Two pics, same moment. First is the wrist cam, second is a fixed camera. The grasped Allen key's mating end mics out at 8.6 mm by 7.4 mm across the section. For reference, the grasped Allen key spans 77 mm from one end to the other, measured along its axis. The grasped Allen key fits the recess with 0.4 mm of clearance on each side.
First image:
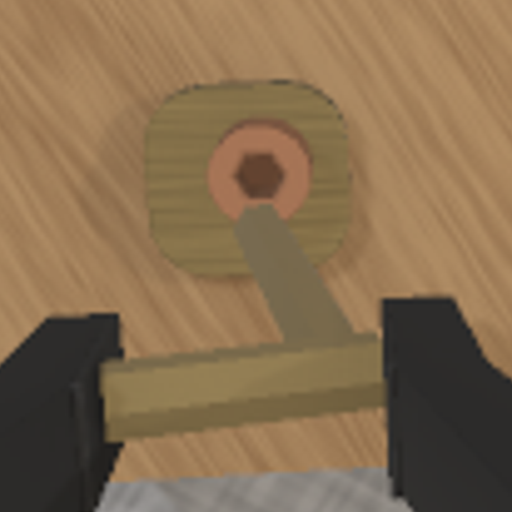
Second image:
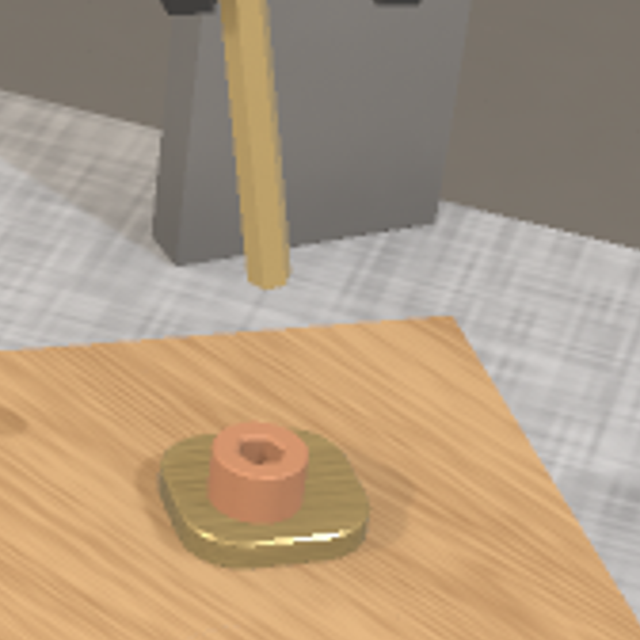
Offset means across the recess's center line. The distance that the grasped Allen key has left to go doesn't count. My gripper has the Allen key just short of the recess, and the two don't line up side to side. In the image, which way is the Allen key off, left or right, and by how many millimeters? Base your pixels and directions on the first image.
Right, 2.8 mm
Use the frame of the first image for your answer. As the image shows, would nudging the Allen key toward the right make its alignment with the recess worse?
Yes
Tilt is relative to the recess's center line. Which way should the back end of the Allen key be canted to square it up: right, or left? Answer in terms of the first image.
It should be canted left.
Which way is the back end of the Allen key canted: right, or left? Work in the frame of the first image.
It's canted right.
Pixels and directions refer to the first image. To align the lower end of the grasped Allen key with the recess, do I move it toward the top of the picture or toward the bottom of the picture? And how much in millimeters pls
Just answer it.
0.7 mm down
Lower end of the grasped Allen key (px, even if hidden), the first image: [259, 227]
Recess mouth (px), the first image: [258, 177]
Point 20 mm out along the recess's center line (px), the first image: [250, 202]
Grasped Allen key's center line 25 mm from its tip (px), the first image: [281, 266]
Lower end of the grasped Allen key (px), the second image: [269, 279]
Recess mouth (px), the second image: [260, 448]
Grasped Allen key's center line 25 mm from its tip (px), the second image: [259, 169]
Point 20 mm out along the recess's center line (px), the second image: [271, 365]
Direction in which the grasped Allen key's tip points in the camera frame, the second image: [0.05, 0.76, 0.65]
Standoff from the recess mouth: 40.4 mm
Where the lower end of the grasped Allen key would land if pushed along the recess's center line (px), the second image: [248, 451]
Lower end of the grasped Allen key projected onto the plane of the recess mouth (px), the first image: [274, 173]
